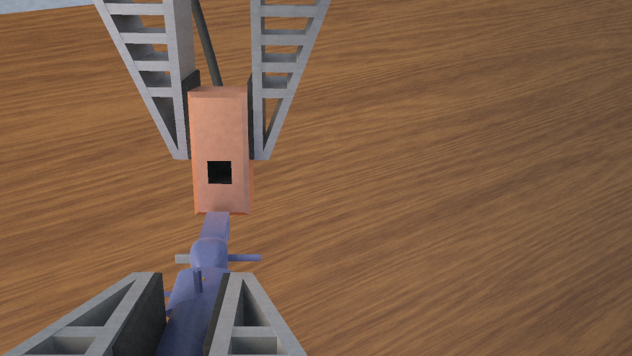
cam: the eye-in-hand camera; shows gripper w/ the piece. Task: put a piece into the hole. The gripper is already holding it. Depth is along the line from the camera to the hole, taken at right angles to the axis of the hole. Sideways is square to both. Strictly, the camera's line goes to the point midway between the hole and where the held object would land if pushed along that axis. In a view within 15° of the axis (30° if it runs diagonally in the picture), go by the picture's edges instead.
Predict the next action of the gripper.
Tilt the piece's rear end 4° to the left and 5° nearer to the camera, pivoting on its tip. Move the piece 5 mm to the left and 11 mm nearer to the camera. Then push it straight in.
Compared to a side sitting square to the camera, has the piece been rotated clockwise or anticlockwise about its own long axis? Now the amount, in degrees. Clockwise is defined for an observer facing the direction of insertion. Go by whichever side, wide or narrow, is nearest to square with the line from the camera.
Anticlockwise, 15°
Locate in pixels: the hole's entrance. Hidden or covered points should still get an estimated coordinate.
x=219, y=172
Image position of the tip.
x=218, y=220
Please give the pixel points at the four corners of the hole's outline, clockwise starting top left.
x=207, y=160, x=231, y=161, x=231, y=184, x=208, y=183
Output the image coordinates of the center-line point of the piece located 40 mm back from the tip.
x=191, y=334
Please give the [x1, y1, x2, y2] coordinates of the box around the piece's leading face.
[207, 211, 230, 230]
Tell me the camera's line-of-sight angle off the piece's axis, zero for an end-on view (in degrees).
29°
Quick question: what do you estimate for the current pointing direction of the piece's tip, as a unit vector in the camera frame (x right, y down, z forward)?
[-0.04, -0.42, 0.91]
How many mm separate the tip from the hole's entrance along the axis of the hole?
2 mm
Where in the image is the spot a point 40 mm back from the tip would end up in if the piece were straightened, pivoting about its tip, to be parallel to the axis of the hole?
x=183, y=313
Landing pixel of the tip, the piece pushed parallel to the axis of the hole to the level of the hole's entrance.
x=219, y=217
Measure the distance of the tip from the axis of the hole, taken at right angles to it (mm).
12 mm
